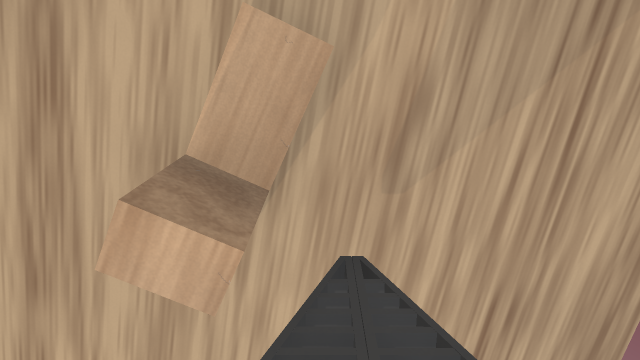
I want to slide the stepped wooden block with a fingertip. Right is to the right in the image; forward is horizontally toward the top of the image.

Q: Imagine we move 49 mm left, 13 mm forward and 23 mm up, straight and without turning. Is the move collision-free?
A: No.

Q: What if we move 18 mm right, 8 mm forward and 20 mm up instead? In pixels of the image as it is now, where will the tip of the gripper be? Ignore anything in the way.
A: (416, 274)

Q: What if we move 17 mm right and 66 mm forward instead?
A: (413, 66)

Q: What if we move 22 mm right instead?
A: (414, 265)
